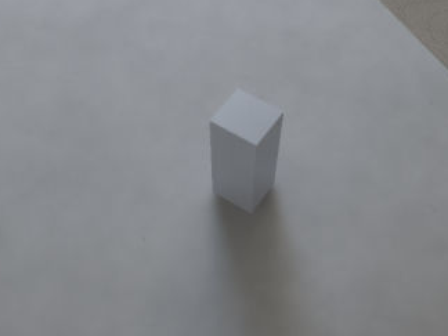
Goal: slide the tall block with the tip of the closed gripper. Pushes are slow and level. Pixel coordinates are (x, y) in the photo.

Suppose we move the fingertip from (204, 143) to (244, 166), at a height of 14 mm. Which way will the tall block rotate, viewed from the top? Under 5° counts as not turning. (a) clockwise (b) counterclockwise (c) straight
a
